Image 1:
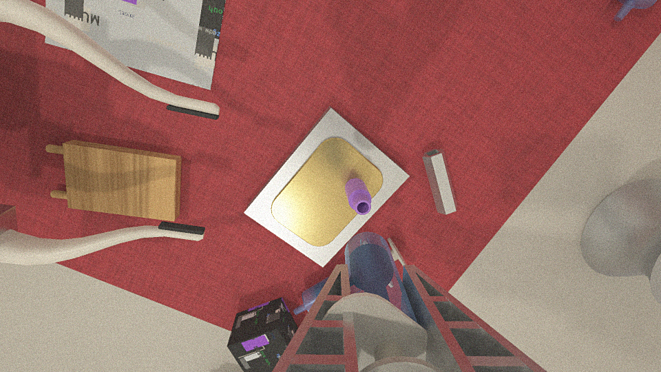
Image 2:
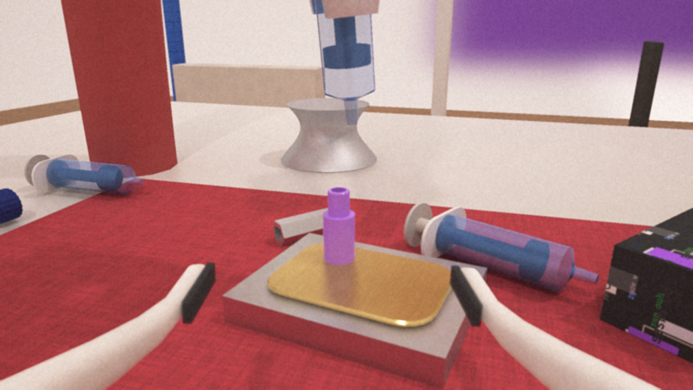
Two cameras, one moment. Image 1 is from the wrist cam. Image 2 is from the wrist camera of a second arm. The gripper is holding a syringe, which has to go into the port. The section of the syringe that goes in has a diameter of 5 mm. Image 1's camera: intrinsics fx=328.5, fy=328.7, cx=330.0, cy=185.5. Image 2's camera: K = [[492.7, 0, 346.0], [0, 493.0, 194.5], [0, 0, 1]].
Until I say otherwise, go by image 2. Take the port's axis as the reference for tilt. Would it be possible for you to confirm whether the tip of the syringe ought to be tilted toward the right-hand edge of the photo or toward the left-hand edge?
It ought to be tilted toward the left-hand edge.

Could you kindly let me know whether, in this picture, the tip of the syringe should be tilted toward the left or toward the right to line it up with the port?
The tip should be tilted toward the left.

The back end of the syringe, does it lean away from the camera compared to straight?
No

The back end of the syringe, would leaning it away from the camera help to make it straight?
Yes

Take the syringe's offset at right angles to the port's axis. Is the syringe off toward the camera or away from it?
toward

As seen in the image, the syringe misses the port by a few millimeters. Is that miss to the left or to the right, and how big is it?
To the right, 5 mm
